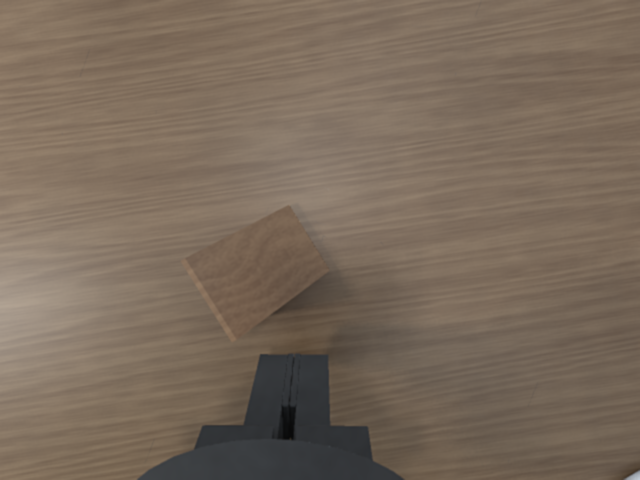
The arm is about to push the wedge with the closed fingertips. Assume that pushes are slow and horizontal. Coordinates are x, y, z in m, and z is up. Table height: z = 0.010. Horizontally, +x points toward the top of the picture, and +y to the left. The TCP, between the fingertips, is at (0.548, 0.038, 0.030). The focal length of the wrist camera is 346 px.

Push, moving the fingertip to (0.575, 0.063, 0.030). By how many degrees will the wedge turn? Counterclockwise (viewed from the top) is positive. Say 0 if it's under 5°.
-39
